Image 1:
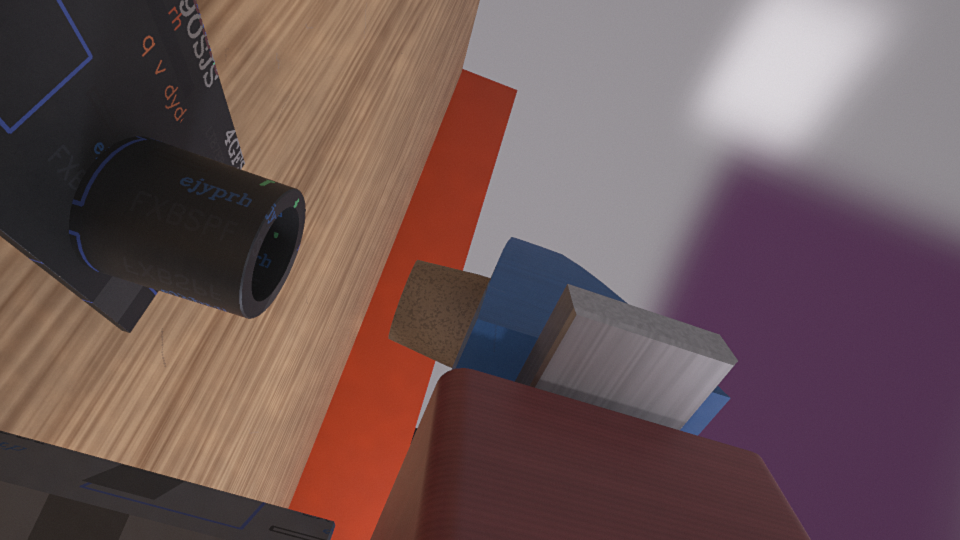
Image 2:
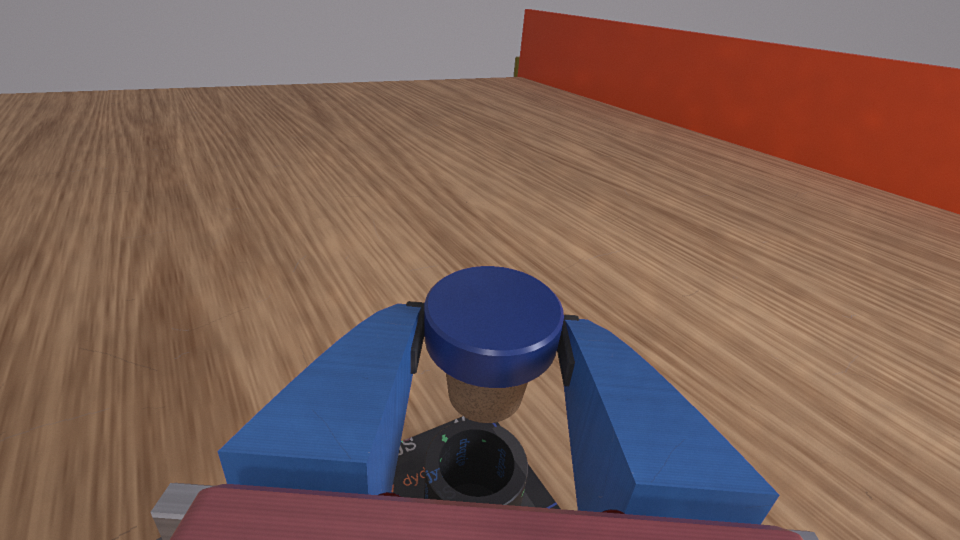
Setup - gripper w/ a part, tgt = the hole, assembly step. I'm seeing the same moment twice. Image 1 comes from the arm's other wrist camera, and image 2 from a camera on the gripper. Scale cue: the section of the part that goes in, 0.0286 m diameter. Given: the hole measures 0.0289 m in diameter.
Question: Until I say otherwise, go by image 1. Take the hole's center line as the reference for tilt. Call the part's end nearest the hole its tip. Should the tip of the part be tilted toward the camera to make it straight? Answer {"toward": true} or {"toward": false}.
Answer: {"toward": true}

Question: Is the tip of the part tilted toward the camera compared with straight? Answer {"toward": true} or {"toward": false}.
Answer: {"toward": false}

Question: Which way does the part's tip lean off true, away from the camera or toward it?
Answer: Away

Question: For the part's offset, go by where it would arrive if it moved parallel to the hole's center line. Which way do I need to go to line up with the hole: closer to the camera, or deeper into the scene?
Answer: Deeper into the scene.

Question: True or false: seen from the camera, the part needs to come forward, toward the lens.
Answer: False

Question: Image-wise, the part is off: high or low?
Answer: Low

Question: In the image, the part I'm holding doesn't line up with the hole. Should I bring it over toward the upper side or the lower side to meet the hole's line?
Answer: upper
